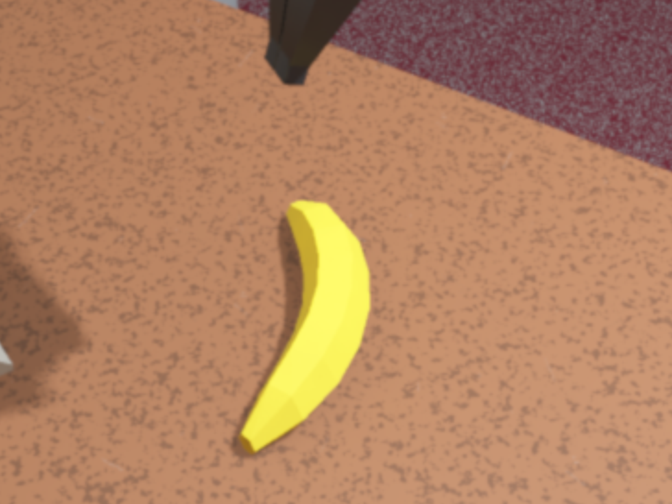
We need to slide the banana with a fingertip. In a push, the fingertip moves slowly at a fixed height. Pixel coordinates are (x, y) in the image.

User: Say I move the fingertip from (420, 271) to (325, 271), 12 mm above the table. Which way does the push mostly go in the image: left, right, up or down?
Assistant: left

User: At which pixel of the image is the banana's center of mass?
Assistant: (320, 307)

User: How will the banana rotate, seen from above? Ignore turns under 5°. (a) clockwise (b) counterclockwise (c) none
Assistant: b
